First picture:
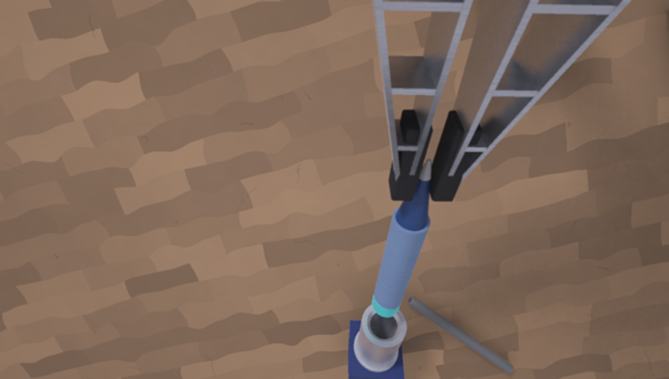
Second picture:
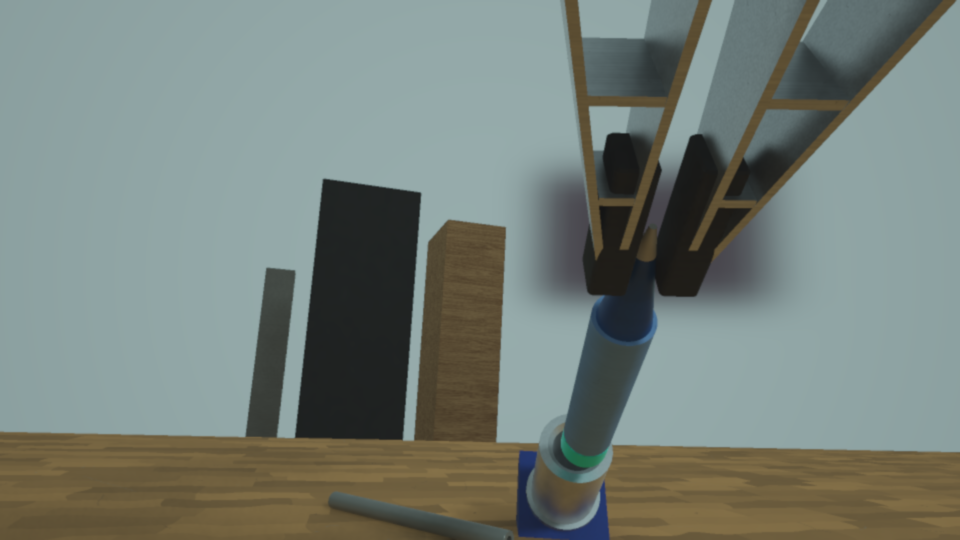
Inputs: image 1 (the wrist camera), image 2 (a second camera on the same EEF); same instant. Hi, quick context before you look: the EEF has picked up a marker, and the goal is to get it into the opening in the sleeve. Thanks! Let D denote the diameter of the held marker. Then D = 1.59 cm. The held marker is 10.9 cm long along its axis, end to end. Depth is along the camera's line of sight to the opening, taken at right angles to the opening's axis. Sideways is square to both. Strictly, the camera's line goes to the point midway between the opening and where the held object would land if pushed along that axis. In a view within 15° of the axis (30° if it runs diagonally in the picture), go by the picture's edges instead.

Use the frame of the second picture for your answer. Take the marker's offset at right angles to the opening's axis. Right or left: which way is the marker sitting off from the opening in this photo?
right

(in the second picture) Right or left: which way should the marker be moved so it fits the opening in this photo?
left

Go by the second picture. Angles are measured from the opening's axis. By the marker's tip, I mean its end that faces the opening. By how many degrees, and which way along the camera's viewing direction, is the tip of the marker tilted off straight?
3° away from the camera

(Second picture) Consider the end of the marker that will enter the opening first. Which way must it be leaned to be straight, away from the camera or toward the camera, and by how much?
Toward the camera, 3°

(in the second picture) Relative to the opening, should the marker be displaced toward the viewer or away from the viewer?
Away from the viewer

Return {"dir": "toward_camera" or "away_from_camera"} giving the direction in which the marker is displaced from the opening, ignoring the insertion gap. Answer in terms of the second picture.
{"dir": "toward_camera"}
